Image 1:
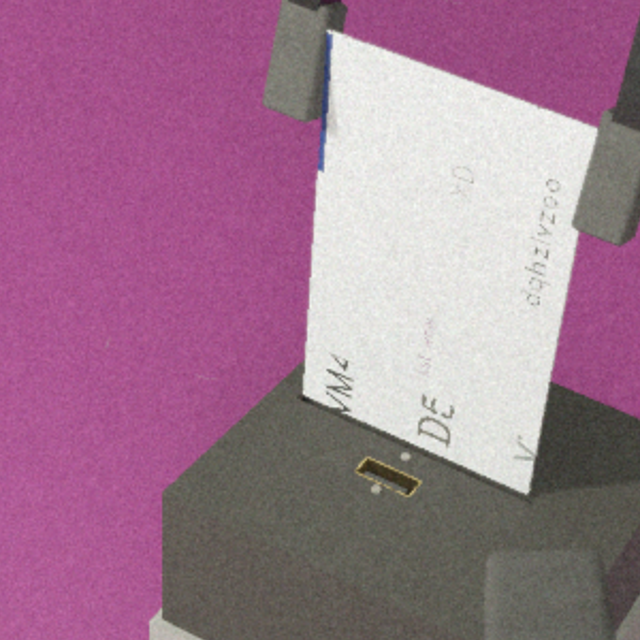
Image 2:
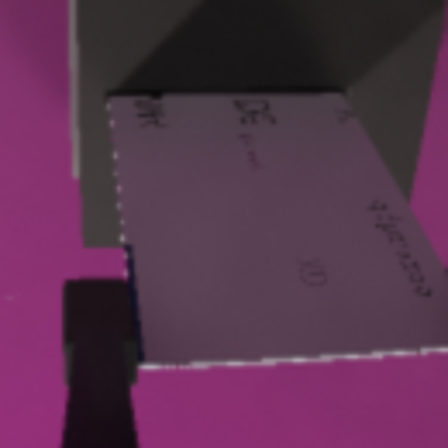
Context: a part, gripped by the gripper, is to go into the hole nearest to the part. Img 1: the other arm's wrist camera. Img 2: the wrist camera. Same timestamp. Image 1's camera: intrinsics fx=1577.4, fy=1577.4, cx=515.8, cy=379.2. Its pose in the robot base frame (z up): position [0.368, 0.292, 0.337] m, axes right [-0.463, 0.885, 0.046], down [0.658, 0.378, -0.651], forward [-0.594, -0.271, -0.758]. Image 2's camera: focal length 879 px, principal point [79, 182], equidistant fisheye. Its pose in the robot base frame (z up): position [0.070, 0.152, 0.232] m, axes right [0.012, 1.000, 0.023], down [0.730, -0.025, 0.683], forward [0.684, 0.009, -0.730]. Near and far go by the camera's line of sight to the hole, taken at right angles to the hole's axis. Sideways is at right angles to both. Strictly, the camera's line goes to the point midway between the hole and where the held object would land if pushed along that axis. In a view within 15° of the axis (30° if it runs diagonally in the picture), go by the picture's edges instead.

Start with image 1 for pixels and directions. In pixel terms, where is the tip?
[413, 442]
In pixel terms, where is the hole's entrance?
[416, 445]
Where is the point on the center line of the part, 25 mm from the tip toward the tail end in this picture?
[425, 349]
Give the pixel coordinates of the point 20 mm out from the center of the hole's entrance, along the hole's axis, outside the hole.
[426, 371]
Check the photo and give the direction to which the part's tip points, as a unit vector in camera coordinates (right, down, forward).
[-0.13, 0.77, 0.62]
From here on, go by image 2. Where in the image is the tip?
[227, 96]
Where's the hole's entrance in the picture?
[230, 95]
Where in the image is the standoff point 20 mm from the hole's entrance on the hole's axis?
[247, 138]
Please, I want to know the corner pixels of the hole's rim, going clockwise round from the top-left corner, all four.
[107, 92], [348, 89], [346, 99], [107, 103]
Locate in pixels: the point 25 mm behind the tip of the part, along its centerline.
[247, 150]
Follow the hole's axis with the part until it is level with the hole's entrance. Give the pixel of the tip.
[227, 95]
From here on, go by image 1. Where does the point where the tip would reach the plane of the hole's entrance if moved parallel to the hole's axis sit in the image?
[413, 443]
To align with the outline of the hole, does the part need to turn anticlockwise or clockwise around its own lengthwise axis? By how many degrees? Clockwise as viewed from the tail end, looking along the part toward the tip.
0°
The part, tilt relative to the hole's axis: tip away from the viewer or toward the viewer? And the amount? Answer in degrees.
0°
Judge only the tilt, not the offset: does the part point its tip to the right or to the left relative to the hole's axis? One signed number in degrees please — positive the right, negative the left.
0
